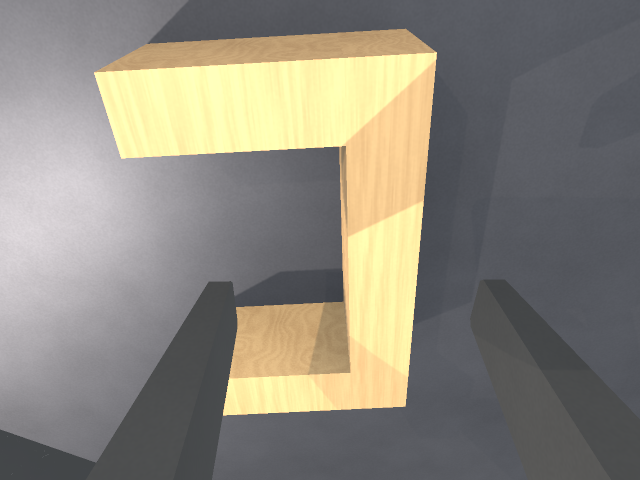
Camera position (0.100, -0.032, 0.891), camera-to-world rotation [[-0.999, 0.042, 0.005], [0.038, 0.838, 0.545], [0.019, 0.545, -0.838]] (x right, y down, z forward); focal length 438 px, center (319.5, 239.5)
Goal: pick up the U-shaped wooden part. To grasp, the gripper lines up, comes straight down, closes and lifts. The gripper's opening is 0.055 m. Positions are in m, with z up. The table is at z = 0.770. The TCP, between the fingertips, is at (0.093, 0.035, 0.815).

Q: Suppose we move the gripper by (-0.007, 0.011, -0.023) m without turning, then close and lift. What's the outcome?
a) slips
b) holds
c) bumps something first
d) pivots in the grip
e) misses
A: b
